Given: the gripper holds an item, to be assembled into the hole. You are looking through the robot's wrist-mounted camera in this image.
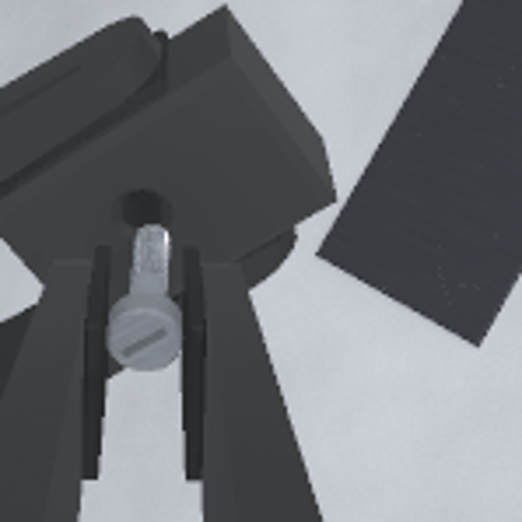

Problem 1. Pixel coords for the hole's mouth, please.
[142, 214]
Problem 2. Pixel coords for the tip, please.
[152, 239]
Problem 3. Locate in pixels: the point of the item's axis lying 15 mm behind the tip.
[146, 318]
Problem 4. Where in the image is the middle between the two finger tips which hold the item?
[145, 311]
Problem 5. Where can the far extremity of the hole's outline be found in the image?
[141, 233]
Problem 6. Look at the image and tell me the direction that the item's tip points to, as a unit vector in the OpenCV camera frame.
[0.02, -0.43, 0.90]
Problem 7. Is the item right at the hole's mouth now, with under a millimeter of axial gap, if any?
Yes
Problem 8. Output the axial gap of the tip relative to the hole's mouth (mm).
1 mm
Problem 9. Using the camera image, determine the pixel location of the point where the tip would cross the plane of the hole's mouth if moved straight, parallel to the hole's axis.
[152, 236]
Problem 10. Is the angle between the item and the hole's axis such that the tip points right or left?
Right
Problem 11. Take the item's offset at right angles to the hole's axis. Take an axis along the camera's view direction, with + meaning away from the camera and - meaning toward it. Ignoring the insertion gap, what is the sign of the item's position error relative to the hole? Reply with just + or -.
+
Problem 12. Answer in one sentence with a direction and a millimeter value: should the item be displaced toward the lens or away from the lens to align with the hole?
It should be displaced 3 mm toward the lens.
